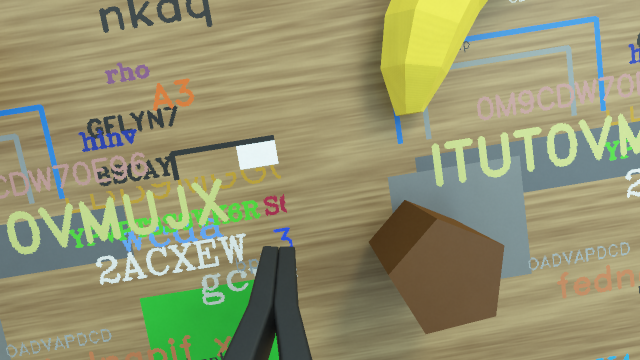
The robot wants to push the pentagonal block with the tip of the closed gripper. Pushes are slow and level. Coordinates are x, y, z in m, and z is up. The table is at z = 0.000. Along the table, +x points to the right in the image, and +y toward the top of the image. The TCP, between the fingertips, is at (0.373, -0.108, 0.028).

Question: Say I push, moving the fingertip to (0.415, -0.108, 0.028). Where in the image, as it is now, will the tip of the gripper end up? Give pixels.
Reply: (395, 264)

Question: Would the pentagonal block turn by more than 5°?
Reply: No.
